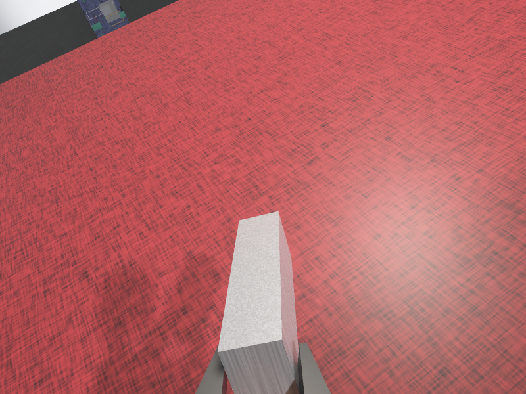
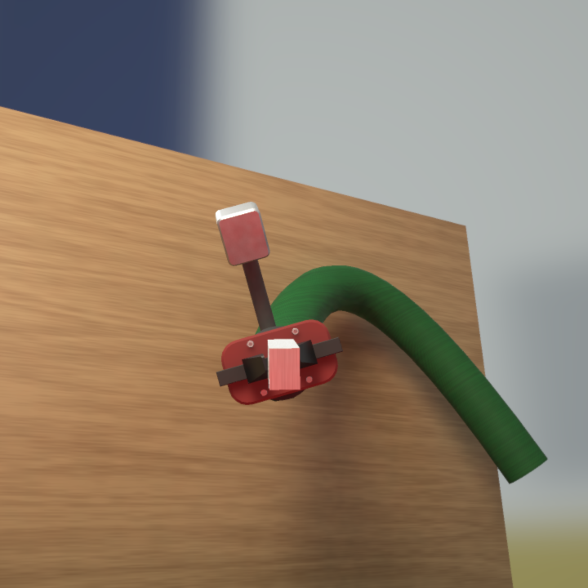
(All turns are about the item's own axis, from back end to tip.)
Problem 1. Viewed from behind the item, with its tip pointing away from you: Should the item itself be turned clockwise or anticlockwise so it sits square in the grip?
clockwise

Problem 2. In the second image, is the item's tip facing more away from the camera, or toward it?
toward

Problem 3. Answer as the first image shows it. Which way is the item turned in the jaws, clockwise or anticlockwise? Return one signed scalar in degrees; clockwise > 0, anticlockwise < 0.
-15

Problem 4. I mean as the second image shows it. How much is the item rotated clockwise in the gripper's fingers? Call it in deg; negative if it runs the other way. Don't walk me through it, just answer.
15
